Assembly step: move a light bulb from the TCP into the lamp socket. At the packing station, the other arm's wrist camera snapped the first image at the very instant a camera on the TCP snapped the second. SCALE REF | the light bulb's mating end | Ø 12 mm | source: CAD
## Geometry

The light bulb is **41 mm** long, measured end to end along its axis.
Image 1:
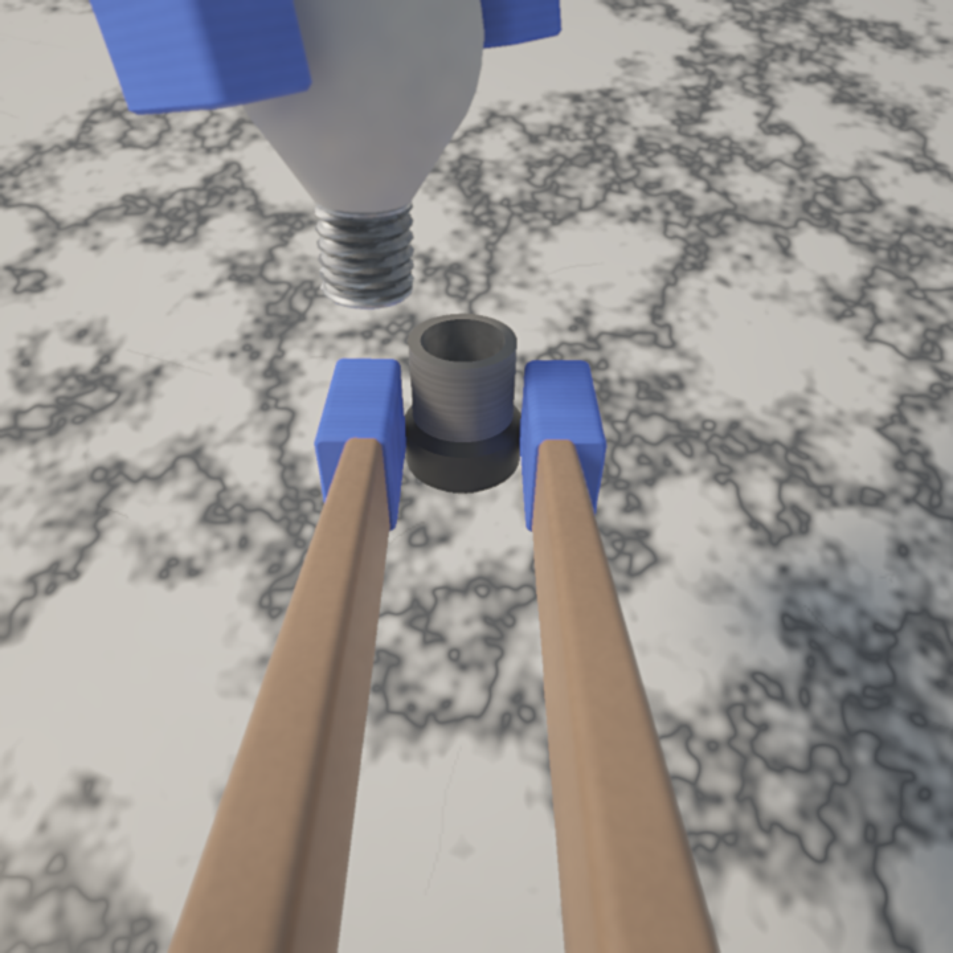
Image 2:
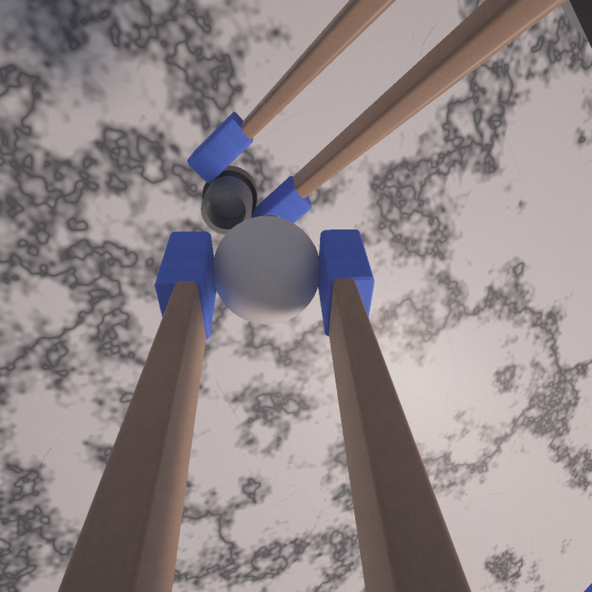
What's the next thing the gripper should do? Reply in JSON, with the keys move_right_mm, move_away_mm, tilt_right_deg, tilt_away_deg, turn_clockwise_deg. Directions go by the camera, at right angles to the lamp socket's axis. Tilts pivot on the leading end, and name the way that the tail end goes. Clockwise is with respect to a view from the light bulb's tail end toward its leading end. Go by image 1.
{"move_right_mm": 12.6, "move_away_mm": 7.7, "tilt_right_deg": -2, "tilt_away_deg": -1, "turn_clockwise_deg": 0}
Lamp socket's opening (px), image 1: (462, 339)
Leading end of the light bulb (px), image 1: (368, 290)
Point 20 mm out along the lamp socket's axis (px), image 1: (462, 204)
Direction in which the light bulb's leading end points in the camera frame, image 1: [-0.05, 0.77, 0.63]
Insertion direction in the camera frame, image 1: [-0.01, 0.76, 0.65]
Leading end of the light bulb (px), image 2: (271, 232)
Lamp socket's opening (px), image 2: (226, 210)
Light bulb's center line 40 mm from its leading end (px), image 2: (264, 293)
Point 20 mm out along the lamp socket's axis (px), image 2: (220, 232)
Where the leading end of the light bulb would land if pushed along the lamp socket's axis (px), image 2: (271, 219)
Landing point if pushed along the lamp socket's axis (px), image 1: (376, 370)
